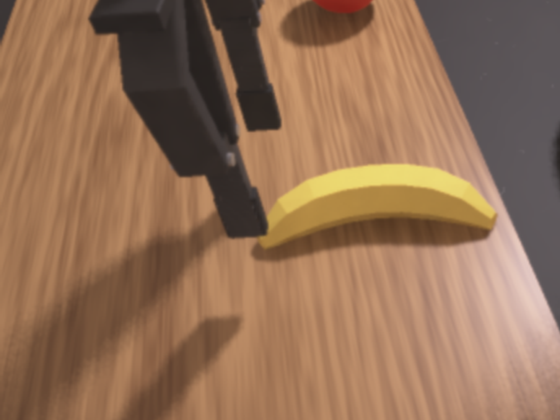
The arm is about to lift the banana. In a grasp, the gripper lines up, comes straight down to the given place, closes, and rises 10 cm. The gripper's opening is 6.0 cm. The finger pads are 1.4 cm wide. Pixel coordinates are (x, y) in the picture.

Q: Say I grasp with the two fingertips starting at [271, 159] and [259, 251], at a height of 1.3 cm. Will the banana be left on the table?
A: Yes.
